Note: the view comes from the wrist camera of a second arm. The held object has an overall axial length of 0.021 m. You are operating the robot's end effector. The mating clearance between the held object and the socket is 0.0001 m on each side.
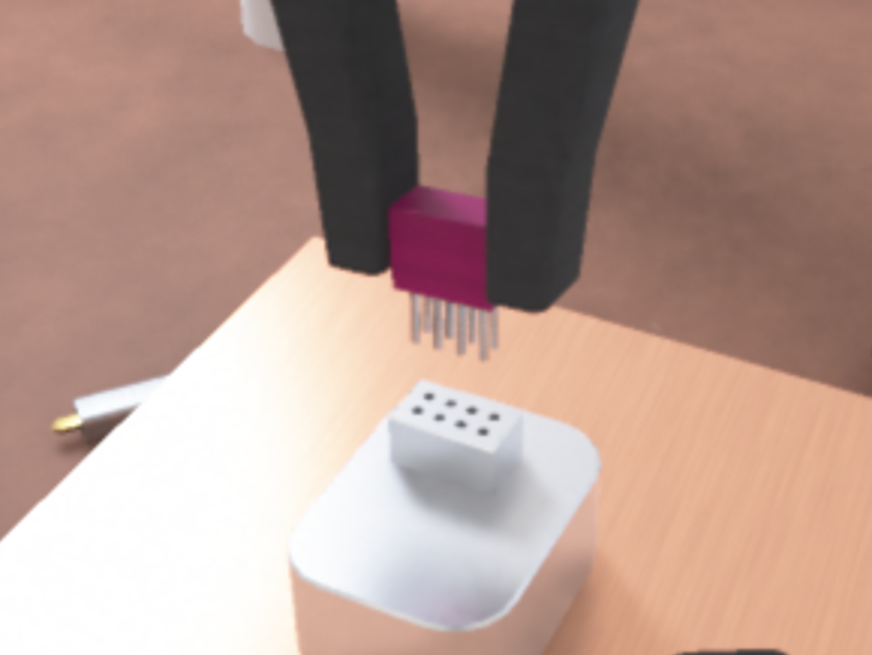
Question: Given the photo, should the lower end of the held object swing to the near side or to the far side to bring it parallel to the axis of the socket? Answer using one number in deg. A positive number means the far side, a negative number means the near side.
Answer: 8.0
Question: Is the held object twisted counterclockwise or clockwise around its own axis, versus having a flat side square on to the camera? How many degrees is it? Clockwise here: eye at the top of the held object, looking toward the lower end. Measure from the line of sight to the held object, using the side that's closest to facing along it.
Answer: Clockwise, 27.5°
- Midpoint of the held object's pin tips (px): [455, 345]
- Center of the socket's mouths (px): [455, 413]
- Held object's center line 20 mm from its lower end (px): [453, 214]
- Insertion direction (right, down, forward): [-0.01, 0.77, 0.64]
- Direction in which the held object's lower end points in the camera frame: [-0.01, 0.85, 0.52]
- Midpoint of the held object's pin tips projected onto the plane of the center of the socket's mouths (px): [456, 413]
